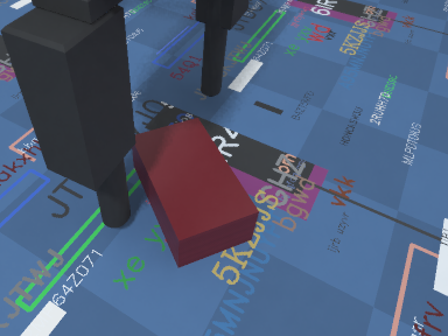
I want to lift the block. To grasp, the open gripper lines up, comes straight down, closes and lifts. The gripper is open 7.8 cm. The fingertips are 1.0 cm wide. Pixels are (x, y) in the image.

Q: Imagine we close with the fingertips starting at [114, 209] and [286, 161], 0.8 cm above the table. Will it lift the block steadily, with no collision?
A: Yes.
